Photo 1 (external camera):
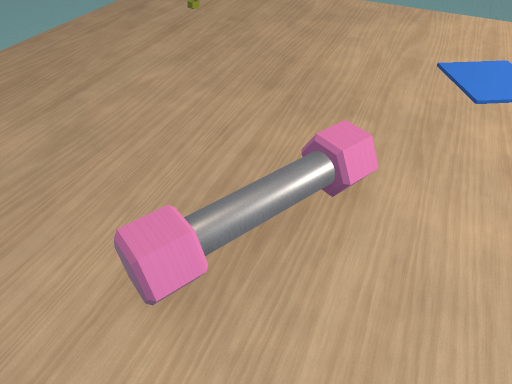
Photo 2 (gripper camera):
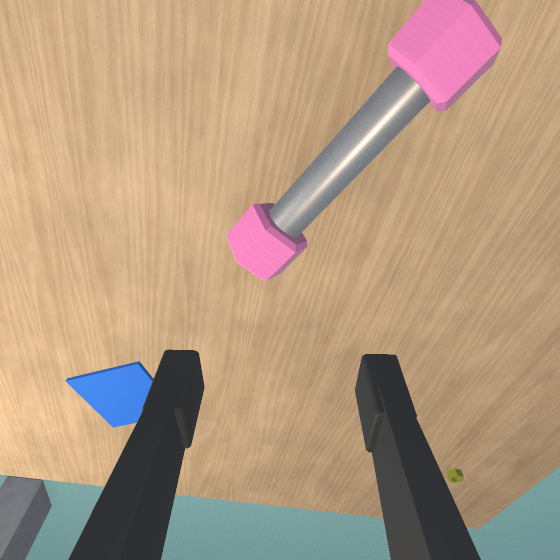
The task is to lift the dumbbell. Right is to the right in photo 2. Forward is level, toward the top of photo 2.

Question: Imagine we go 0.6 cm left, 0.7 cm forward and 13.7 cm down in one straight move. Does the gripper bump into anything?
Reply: Yes
